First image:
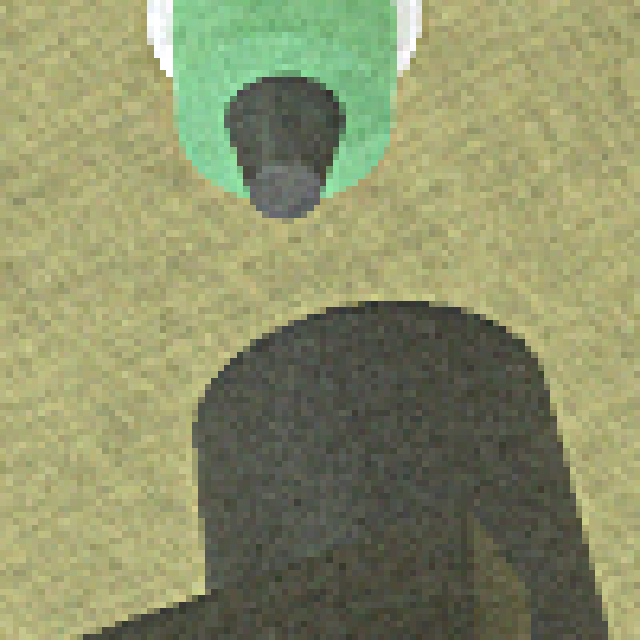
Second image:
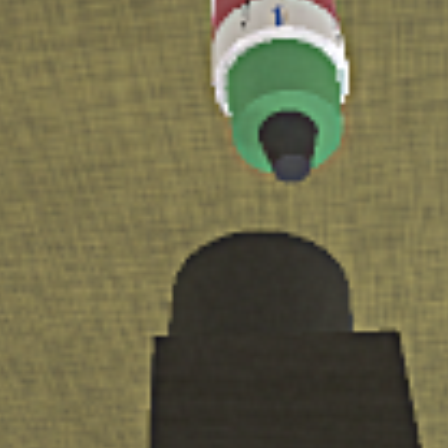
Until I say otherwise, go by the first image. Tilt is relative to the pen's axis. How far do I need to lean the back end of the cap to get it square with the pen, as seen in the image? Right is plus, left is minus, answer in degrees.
-5°
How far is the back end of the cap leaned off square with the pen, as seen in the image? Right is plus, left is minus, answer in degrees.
5°
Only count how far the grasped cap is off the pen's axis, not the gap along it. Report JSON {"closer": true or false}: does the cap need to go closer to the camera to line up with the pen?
{"closer": false}
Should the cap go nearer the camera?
No
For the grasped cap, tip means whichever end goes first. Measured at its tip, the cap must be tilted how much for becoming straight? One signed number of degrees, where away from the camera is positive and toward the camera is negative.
+4°
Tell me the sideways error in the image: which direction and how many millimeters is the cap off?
Right, 4.6 mm
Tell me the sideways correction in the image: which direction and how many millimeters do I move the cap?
Left, 4.6 mm
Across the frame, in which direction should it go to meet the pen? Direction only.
left
